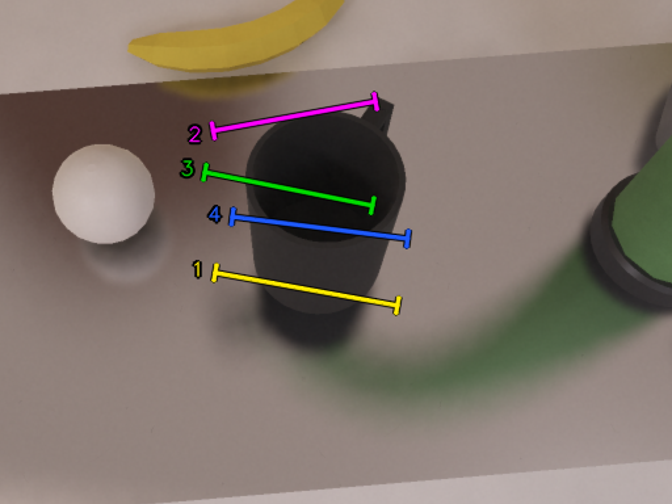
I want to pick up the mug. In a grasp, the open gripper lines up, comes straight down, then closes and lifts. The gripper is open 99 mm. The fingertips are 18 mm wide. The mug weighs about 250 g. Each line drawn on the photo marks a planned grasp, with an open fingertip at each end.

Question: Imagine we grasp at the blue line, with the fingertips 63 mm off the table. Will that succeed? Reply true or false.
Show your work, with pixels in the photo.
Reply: Open fingertips: [232, 216] and [407, 238]
Way in: clear.
The fingers overlap it by 36 mm from their tips.
Width at the pads: 82 mm
Once gripped, the pads press on it head-on.
Weight: about 250 g
Center of mass: [325, 217], 19 mm horizontally from the middle of where it's gripped
The pads can hold that.
Answer: true
